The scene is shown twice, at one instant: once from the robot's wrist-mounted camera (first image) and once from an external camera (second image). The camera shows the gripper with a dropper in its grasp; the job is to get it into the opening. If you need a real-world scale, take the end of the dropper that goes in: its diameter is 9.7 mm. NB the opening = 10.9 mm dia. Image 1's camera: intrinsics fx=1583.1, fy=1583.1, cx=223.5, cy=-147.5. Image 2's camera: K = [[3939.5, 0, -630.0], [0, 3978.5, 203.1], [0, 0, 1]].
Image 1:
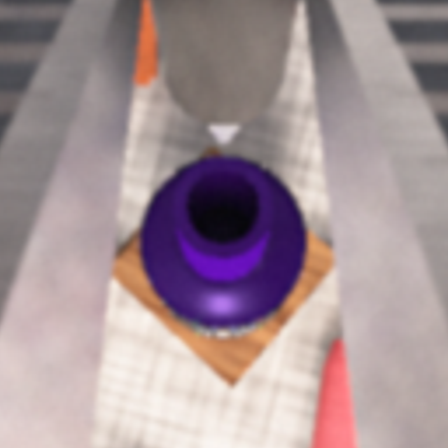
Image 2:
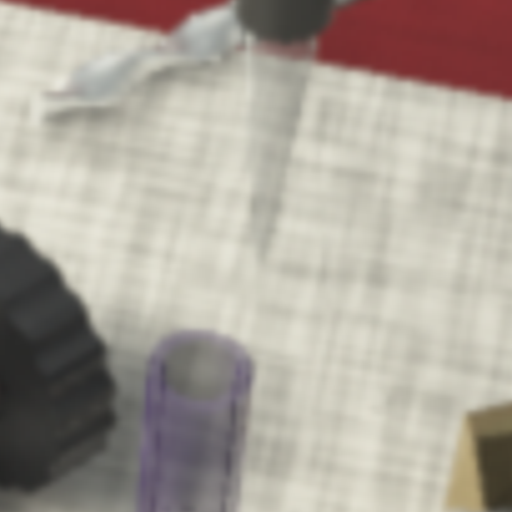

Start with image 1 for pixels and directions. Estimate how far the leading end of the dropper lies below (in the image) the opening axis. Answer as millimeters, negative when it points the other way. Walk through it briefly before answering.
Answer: Tip at (224, 135), opening at (223, 206)
Gap along the axis ≈ 25.2 mm
Pushed straight in, it lands at (224, 161)
Its miss has a component of 45.4 px toward the top of the picture
Scale that way ≈ 6.87 px/mm
Offset = 45.4 / 6.87 = 6.6 mm
Answer: -6.6
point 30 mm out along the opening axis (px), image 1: (222, 181)
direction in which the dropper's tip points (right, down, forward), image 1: [0.00, 0.32, 0.95]
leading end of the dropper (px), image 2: (259, 256)
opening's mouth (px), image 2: (200, 369)
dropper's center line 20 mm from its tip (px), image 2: (269, 160)
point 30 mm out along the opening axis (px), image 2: (212, 234)
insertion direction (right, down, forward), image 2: [0.11, 0.64, 0.76]
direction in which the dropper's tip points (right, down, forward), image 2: [0.11, 0.64, 0.76]
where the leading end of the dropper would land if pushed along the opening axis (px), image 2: (248, 369)
